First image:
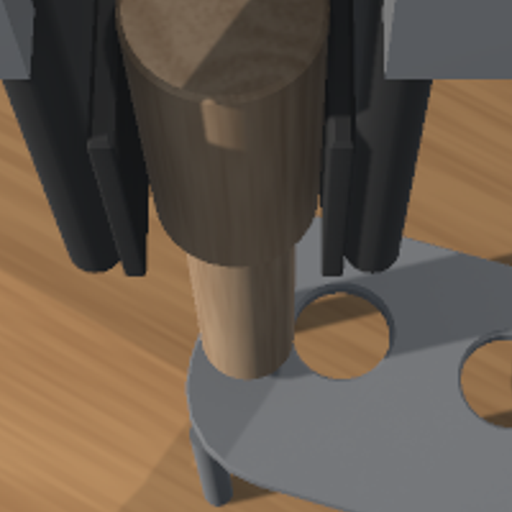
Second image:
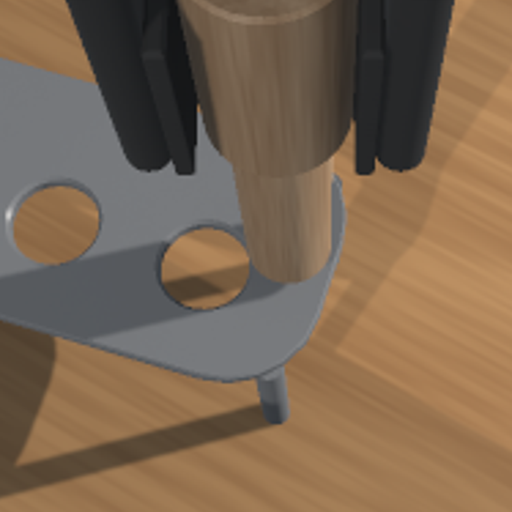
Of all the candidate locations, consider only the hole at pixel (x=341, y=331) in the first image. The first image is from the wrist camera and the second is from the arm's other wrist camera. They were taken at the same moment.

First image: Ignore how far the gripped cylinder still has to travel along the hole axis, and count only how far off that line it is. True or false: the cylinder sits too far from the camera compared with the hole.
False

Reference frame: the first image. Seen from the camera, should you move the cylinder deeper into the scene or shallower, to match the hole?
Deeper

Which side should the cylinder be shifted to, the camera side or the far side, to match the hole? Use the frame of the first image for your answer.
The far side, 2.4 mm.

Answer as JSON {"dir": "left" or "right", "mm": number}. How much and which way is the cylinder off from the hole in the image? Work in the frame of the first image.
{"dir": "left", "mm": 13.7}
